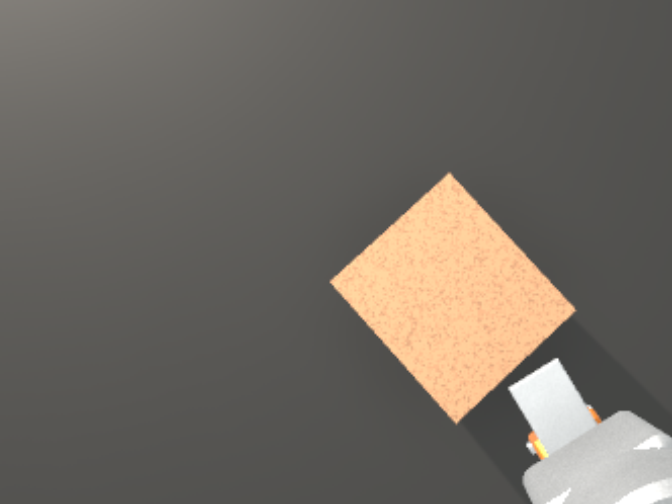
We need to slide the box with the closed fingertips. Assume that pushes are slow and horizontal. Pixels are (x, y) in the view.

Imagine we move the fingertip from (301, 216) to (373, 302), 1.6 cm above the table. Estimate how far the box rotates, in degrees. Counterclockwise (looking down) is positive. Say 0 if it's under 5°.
35
